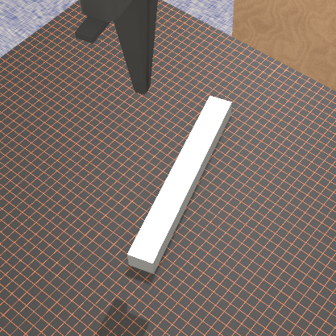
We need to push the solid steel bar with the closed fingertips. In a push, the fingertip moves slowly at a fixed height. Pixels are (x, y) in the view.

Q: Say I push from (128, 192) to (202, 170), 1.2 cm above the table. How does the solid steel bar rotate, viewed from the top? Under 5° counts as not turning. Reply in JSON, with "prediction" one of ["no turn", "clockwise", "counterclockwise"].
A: {"prediction": "no turn"}
